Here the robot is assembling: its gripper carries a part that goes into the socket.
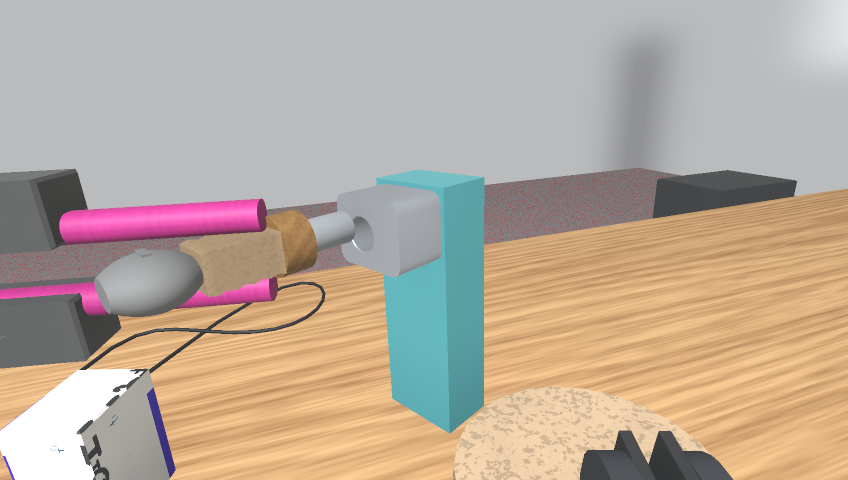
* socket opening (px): (361, 234)
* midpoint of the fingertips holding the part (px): (268, 250)
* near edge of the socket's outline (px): (371, 231)
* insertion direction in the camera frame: [0.69, -0.26, 0.68]
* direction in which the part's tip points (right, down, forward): [0.69, -0.26, 0.68]
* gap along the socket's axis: 6.2 mm
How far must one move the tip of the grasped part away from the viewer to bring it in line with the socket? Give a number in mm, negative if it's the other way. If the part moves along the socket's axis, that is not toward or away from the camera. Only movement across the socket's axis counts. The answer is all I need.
+0.7
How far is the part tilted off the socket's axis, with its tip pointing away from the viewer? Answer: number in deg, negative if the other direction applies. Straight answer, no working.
0
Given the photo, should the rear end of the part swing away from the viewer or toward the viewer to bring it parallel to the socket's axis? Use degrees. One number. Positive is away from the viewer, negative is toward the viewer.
0
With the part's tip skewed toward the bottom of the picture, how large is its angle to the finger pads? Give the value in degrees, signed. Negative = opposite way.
0
